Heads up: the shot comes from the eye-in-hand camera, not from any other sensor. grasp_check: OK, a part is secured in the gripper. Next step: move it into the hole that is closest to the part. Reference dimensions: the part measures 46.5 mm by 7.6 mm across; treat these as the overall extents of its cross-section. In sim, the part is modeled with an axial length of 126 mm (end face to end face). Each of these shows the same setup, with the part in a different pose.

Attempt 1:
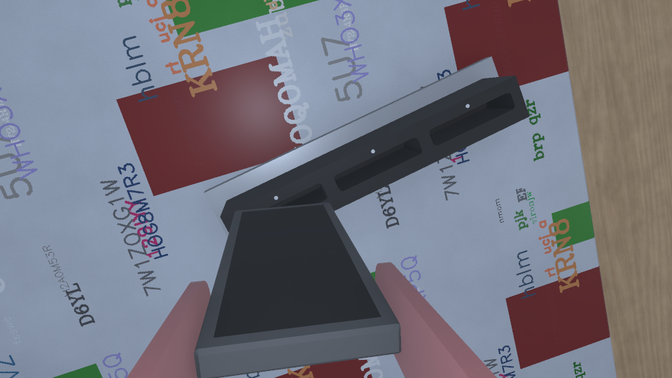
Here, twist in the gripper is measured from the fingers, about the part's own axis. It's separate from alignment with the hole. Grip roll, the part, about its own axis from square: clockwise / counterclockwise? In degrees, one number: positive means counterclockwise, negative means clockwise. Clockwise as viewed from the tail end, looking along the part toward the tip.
0
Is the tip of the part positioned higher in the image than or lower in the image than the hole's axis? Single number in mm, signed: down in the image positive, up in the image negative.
-0.8
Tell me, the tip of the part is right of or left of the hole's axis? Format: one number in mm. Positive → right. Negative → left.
0.2
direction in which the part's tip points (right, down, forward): [-0.14, -0.19, 0.97]
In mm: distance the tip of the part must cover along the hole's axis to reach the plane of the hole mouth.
Unclear from nearly end-on: about 0 to 16 mm. A side view would help.

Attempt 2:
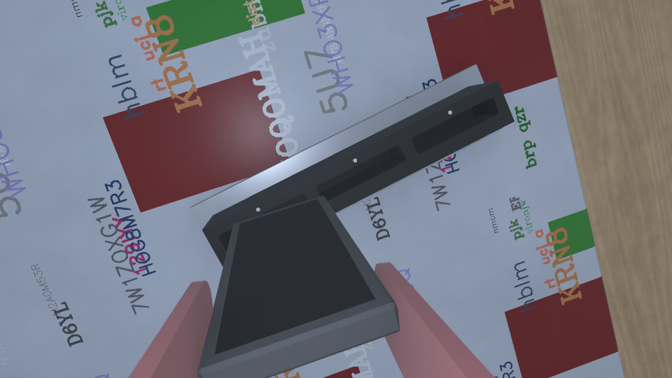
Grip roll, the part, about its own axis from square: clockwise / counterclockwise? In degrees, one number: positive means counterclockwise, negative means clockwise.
13
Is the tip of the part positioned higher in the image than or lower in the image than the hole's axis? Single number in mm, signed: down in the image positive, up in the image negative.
-4.5
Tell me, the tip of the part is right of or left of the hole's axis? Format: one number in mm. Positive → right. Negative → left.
8.0
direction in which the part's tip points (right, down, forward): [-0.16, -0.18, 0.97]
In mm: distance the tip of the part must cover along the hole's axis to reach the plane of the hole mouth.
Unclear from nearly end-on: about 0 to 13 mm. A side view would help.
